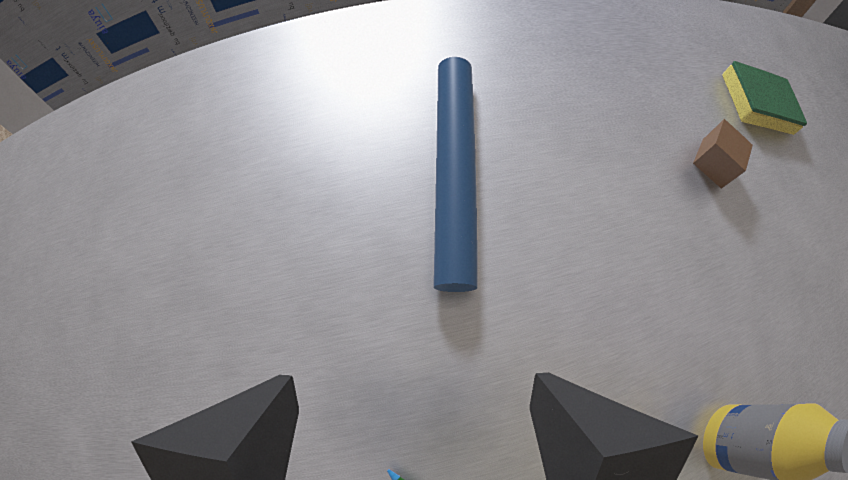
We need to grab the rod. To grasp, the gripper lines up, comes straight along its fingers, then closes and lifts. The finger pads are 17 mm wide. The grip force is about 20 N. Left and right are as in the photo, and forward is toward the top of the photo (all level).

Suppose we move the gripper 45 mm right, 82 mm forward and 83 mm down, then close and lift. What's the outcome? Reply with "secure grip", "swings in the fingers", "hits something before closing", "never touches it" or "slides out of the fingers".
secure grip

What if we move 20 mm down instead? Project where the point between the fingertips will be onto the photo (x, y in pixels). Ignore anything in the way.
[414, 393]

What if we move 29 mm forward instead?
[414, 316]

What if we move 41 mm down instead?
[414, 390]

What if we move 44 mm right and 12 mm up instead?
[543, 393]
